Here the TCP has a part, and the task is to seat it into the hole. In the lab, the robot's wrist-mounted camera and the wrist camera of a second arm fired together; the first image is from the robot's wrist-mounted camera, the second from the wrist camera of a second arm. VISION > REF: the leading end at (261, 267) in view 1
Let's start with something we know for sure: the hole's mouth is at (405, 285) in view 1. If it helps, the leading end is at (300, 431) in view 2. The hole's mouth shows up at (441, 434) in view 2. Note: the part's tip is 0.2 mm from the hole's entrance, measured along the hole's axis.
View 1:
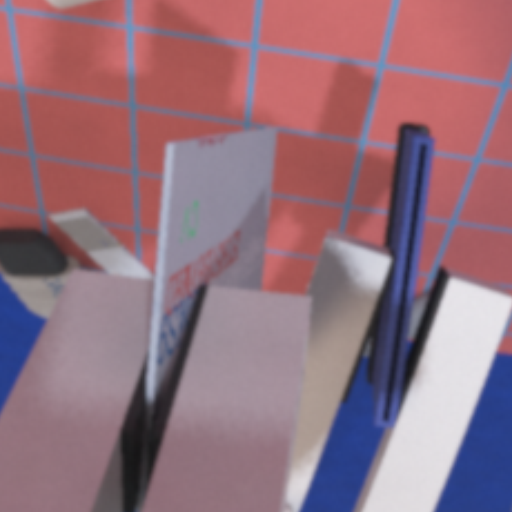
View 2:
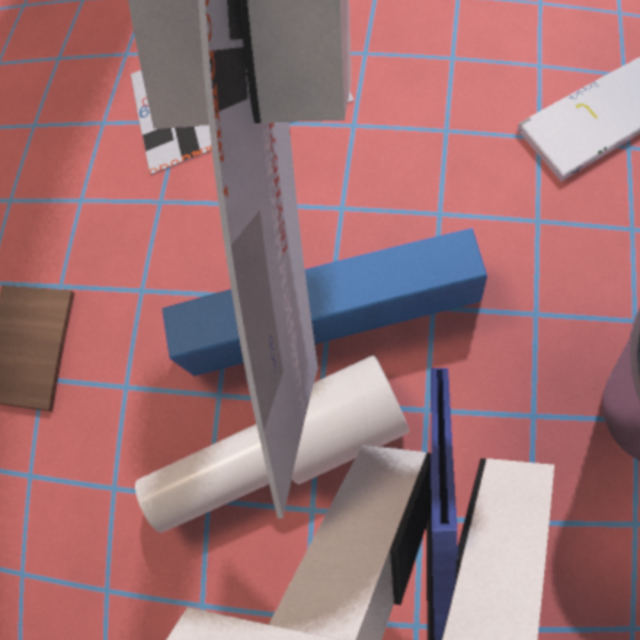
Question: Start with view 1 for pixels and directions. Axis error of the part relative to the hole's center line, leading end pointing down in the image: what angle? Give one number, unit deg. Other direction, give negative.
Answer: 0

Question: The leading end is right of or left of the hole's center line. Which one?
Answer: Left

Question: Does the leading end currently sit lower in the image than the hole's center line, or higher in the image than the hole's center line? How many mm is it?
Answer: 3.5 mm higher

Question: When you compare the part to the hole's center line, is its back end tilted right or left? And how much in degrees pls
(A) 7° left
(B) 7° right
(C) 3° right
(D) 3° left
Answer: D

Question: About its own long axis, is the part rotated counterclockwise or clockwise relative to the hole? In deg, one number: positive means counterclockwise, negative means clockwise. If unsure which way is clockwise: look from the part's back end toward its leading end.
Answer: 2
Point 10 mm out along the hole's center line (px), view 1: (407, 295)
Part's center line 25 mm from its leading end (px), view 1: (240, 289)
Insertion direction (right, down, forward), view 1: [0.10, 0.01, 1.00]
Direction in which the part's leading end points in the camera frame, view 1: [0.16, 0.02, 0.99]
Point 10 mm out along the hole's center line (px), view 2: (441, 388)
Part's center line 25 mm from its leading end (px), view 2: (280, 312)
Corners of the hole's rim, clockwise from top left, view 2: (436, 371), (442, 371), (449, 520), (440, 520)
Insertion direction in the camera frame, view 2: [-0.04, 0.91, 0.41]
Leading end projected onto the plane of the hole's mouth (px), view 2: (300, 432)
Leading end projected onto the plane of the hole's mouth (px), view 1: (262, 266)
